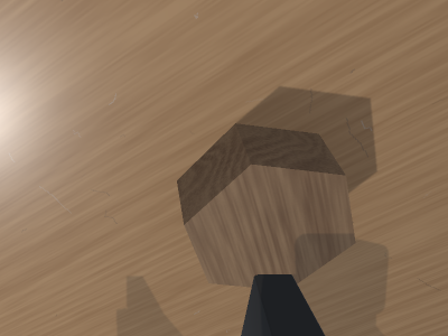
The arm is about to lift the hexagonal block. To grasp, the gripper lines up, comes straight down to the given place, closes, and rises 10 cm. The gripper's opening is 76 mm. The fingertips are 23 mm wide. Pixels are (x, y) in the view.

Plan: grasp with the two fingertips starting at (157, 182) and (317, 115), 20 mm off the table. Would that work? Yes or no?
No
